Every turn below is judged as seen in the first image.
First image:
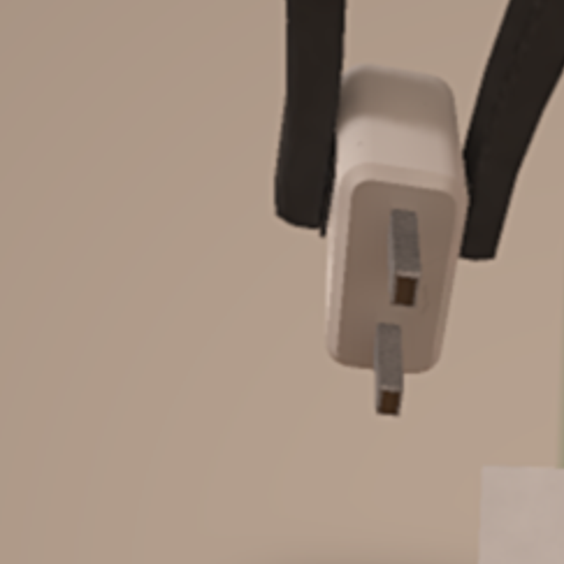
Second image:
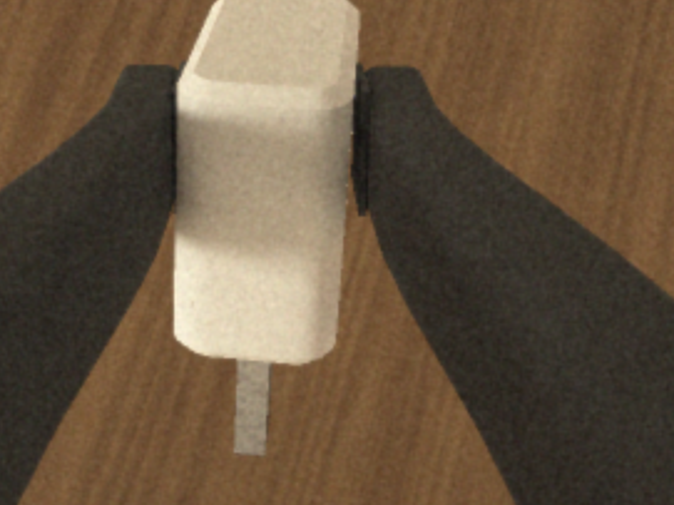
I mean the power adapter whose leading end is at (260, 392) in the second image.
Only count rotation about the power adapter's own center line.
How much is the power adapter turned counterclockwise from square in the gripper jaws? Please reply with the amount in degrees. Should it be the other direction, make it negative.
5
